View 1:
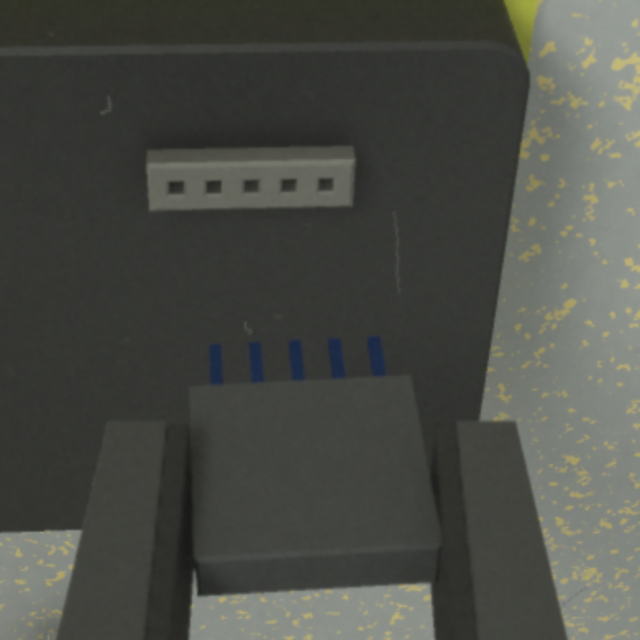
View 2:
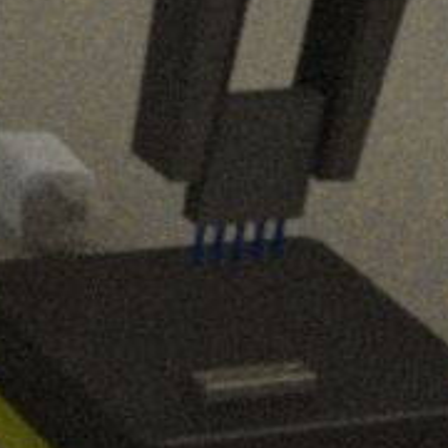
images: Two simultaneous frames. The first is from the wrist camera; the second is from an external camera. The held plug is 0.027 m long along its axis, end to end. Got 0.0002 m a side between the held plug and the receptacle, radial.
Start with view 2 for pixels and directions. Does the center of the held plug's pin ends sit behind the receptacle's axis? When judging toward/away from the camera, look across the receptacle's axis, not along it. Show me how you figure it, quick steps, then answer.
View 2: tip at (235, 260), receptacle at (254, 373)
View 1: tip at (294, 344), receptacle at (251, 187)
Let g be the gap along the axis, d the offset away from view 2's camera, and s the offset to the right in view 2
s ≈ -5.5 mm
In view 2 it looks 15.9 mm out along the axis: 0.91 g + 0.42 d = 15.9
In view 1 it looks 2.6 mm across the axis (right is positive): -0.61 d - 0.79 s = 2.6
Solving: g = 16.2 mm, d = 2.9 mm
So: Yes
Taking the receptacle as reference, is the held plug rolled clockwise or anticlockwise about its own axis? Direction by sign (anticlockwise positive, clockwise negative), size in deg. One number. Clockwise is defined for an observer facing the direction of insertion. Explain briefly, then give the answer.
Across its tip, its midline runs from (192, 264) to (278, 256)
Matched to the receptacle, that would run from (191, 264) to (278, 256)
So it's rolled about 2° anticlockwise
So: 2
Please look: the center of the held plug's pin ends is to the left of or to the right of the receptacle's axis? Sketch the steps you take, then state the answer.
Tip at (235, 260), receptacle at (254, 373)
Gap along the axis ≈ 16.2 mm
Pushed straight in, it lands at (218, 358)
Its miss has a component of 37.2 px to the left
Scale that way ≈ 6.7 px/mm
Offset = 37.2 / 6.7 = 5.6 mm
So: Left
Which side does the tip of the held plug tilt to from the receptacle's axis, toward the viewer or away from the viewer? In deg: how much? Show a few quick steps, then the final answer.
If it were straight, the held plug would be seen about 67° from end-on
It's seen about 67° from end-on
Its tail end leans 67 - 67 = 0°
So: 0°
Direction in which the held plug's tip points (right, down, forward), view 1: [-0.08, -0.72, 0.69]
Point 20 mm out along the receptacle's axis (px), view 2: (275, 251)
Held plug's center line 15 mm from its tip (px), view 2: (251, 167)
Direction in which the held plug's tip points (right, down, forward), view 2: [-0.14, 0.92, 0.37]
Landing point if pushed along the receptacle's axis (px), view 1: (283, 235)
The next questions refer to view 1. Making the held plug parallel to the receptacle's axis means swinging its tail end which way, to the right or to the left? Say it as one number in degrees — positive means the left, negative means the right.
0
